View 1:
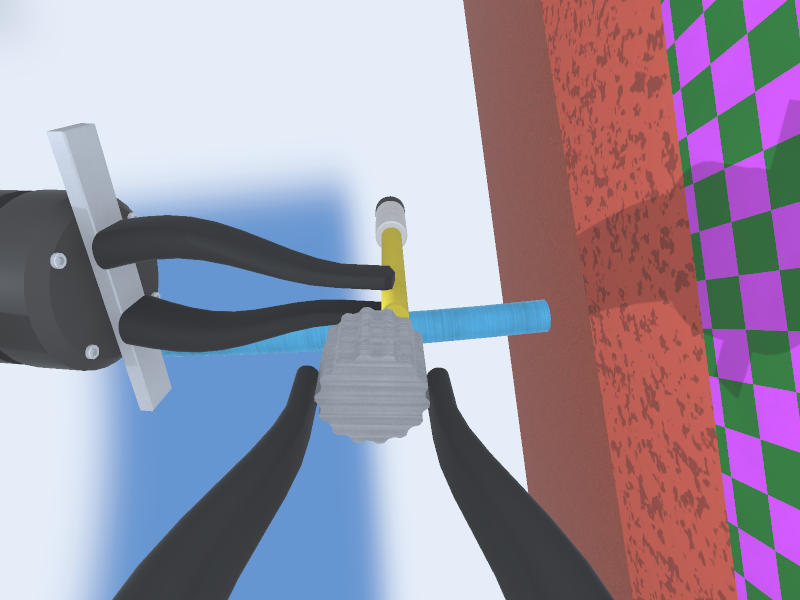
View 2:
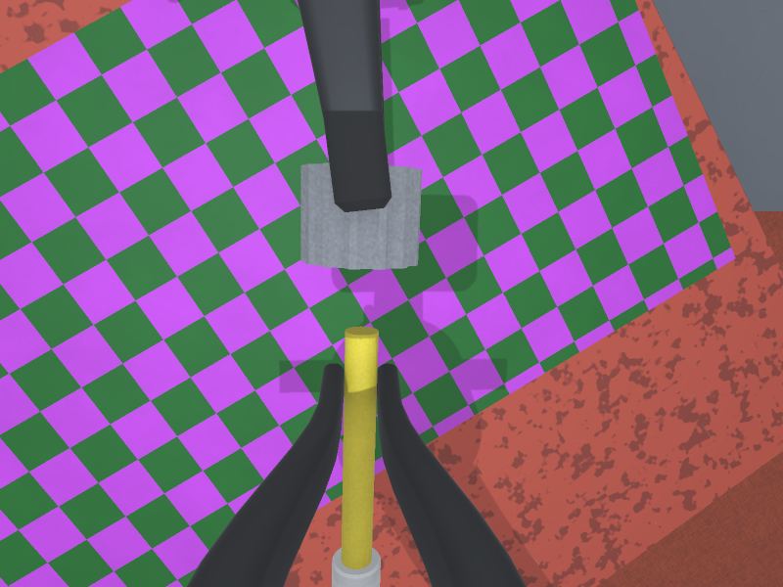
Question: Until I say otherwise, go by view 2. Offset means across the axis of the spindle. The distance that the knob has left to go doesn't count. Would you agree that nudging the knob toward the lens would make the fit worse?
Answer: Yes

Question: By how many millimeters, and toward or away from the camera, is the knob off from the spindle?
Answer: 6 mm toward the camera.

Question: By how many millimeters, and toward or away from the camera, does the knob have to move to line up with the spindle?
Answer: 6 mm away from the camera.

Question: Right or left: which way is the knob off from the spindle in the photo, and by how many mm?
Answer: Left, 1 mm
